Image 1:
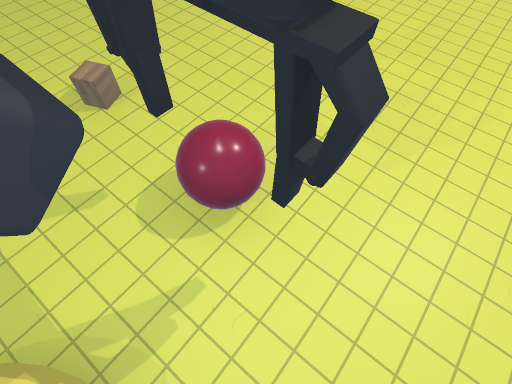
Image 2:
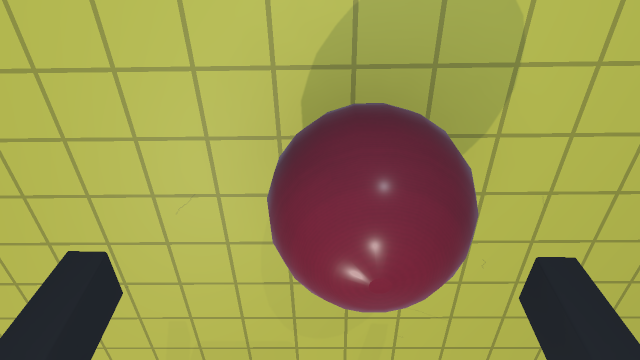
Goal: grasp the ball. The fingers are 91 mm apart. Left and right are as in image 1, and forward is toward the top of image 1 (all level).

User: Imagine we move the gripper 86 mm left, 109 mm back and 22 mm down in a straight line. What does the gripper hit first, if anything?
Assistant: Nothing
